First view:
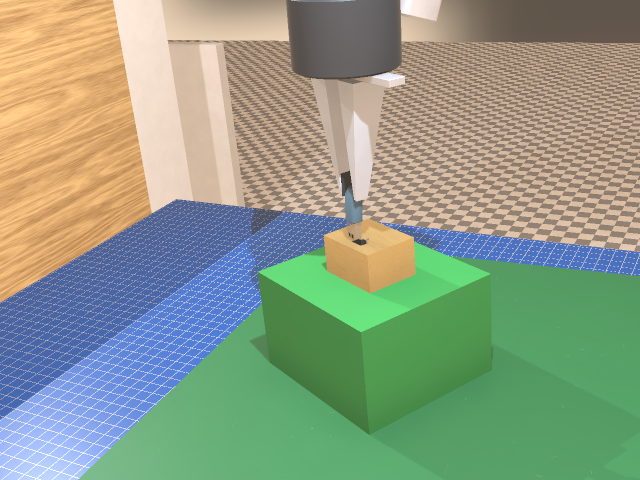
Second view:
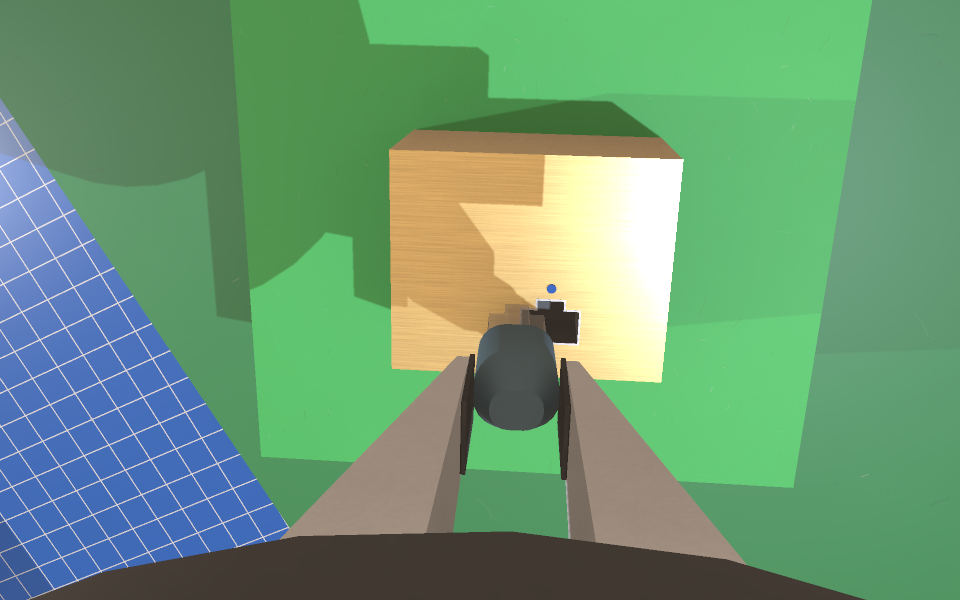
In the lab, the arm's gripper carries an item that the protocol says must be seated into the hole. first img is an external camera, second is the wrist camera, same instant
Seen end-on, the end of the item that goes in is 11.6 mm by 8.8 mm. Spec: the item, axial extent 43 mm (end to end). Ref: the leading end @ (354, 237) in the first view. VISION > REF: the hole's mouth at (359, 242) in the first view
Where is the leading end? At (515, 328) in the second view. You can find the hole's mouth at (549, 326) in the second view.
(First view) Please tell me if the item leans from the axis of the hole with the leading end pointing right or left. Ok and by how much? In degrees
left, 3°
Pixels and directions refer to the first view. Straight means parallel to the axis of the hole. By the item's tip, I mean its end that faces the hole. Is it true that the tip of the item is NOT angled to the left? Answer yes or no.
no
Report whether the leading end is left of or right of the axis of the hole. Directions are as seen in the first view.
left
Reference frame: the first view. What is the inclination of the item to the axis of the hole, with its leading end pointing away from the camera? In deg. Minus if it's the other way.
0
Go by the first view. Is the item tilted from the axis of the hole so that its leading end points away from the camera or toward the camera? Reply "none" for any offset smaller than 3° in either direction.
none
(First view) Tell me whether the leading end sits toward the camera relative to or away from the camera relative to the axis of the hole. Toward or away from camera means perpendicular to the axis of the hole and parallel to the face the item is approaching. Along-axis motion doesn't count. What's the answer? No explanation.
away
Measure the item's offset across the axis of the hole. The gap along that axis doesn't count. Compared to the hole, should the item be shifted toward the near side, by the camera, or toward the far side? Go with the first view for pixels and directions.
Toward the near side, 5.9 mm.
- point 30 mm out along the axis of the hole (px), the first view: (357, 208)
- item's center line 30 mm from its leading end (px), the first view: (353, 203)
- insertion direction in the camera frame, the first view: [0.09, 0.91, 0.40]
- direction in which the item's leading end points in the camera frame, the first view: [0.03, 0.92, 0.40]
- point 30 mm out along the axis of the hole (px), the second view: (550, 383)
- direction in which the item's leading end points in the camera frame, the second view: [0.04, -0.27, 0.96]
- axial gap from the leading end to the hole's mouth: 0.25 cm
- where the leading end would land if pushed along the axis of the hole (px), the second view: (516, 324)
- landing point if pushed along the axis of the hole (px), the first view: (354, 239)
